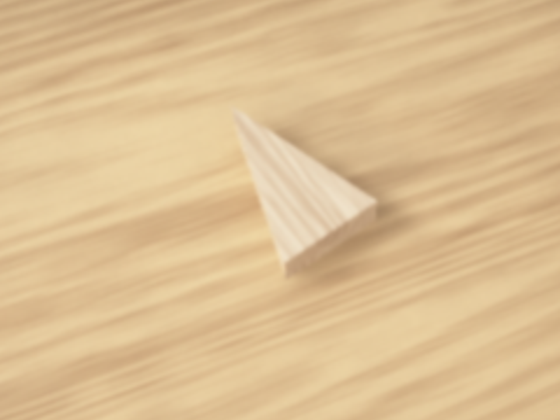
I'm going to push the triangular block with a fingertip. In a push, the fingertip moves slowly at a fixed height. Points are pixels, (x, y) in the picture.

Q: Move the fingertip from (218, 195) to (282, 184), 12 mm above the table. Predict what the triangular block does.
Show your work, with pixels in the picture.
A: In the picture, it goes mostly right.
The center of mass is at (296, 197).
The push's line passes above the center of mass.
Pushing right, above the center of mass, turns it clockwise.
Answer: It slides, and turns clockwise by about 15° (seen from above).
